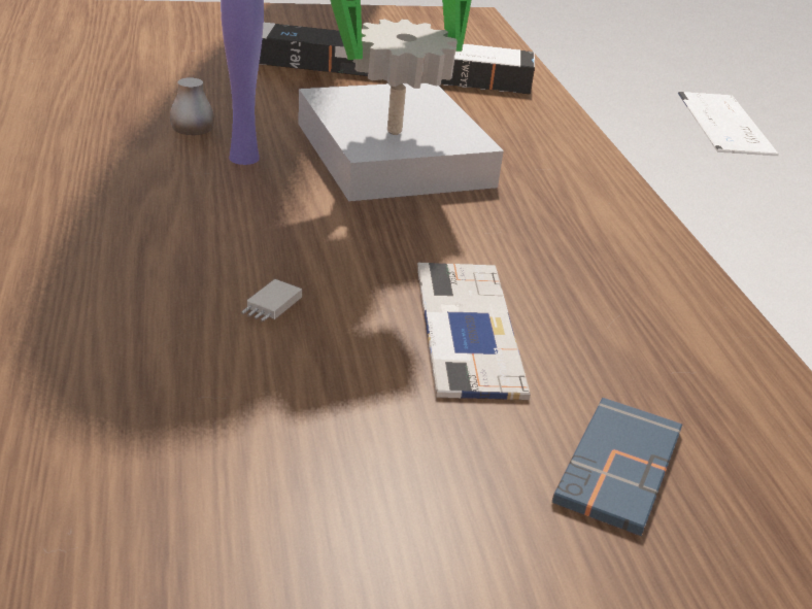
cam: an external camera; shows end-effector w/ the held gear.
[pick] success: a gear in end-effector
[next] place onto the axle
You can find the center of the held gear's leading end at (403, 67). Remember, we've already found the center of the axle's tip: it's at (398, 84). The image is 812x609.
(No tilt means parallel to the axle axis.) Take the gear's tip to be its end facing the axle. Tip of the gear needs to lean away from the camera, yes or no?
No

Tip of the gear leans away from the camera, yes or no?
Yes

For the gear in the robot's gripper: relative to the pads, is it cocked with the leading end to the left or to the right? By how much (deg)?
0 degrees

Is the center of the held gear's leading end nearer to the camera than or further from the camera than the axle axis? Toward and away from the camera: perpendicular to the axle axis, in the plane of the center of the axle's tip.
nearer

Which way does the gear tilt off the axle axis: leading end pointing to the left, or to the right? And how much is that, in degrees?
left, 2 degrees

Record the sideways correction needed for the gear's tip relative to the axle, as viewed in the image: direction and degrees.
Right, 2°

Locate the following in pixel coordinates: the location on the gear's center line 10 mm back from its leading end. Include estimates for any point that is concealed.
(405, 49)

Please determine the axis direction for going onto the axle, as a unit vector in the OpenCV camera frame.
[-0.07, 0.80, 0.59]

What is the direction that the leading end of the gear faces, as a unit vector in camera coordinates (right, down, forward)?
[-0.10, 0.78, 0.62]

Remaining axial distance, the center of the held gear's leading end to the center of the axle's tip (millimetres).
10.8 mm

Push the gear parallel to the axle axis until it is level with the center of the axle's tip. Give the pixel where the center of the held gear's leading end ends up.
(401, 86)
